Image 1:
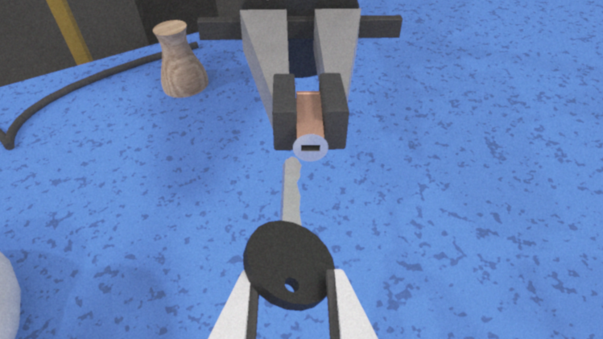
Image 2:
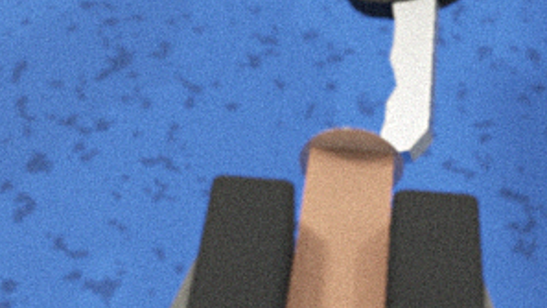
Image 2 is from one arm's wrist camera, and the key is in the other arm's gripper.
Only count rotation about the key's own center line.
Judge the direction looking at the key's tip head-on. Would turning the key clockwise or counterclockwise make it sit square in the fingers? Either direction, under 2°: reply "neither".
clockwise

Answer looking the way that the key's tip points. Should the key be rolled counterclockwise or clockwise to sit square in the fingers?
counterclockwise
